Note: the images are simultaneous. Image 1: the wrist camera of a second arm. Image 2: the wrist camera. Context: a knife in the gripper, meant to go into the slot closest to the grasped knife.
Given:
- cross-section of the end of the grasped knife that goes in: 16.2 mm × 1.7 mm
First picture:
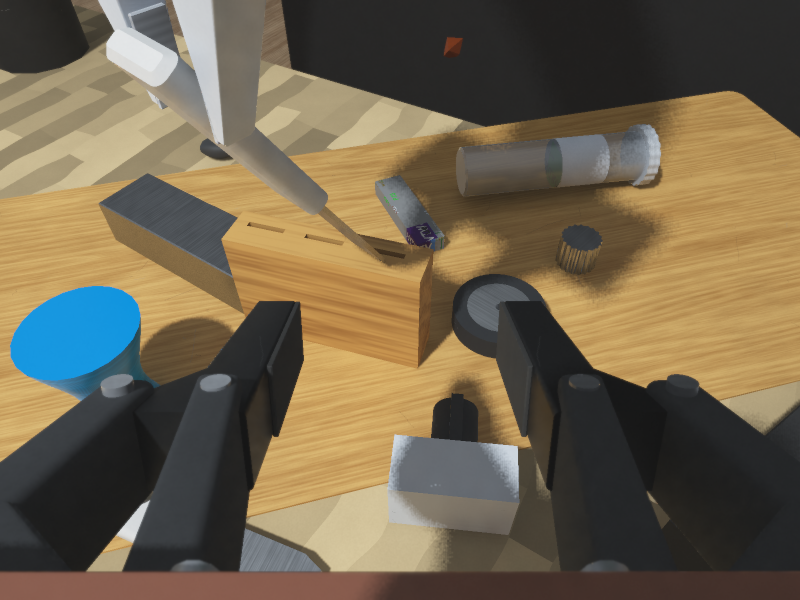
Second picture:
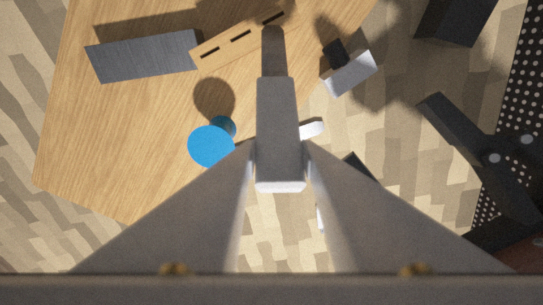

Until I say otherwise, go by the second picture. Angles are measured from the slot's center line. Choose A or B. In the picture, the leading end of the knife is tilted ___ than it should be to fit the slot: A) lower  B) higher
B
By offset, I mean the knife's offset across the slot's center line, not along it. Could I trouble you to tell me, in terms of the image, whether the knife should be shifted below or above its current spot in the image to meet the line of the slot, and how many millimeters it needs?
Above, 4.7 mm
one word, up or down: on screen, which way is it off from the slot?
down
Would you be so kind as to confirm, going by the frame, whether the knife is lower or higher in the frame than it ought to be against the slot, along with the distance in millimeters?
Lower, 4.7 mm
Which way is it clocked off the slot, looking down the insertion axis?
Clockwise
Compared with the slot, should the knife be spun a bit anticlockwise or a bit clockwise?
anticlockwise
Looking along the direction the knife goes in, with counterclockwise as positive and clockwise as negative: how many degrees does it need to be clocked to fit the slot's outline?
24.9°
